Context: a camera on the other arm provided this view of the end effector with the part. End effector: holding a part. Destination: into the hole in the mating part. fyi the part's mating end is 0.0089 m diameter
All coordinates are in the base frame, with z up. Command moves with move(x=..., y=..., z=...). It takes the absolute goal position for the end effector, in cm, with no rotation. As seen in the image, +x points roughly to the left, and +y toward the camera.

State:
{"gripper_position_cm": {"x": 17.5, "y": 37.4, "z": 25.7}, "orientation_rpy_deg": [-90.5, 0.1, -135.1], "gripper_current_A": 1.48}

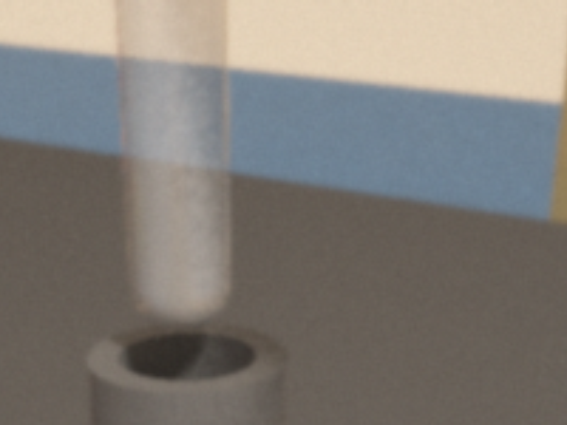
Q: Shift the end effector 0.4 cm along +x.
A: move(x=17.9, y=37.4, z=25.7)
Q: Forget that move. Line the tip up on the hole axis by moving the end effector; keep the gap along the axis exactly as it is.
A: move(x=17.5, y=37.4, z=25.7)
